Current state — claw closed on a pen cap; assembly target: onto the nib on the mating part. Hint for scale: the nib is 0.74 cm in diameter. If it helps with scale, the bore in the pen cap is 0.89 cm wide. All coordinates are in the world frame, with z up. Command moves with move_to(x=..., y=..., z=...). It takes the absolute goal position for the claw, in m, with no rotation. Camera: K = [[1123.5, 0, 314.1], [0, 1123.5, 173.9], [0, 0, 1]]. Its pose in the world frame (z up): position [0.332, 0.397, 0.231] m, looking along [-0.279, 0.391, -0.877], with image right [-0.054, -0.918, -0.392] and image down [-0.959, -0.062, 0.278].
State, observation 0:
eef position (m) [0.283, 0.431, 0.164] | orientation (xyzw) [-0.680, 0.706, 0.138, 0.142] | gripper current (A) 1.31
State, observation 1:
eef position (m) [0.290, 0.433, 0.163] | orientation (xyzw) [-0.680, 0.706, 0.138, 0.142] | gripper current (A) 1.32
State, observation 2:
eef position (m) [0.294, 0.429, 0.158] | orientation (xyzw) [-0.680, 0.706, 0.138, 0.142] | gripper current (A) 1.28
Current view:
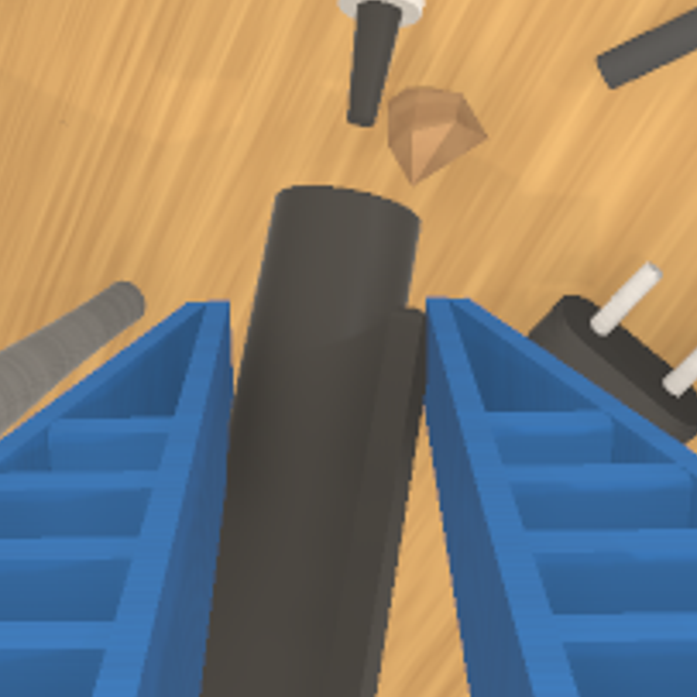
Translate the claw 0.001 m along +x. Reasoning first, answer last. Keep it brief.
Now at [0.294, 0.429, 0.158]
Move by [0.001, 0.000, 0.000]
x: 0.294 + 0.001 = 0.295
y: 0.429 + 0.000 = 0.429
z: 0.158 + 0.000 = 0.158
So: move_to(x=0.295, y=0.429, z=0.158)
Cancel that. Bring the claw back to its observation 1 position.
move_to(x=0.290, y=0.433, z=0.163)
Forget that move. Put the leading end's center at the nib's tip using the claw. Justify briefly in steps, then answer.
Now at [0.294, 0.429, 0.158]
Move by [0.007, -0.001, 0.000]
x: 0.294 + 0.007 = 0.301
y: 0.429 - 0.001 = 0.428
z: 0.158 + 0.000 = 0.158
So: move_to(x=0.301, y=0.428, z=0.158)
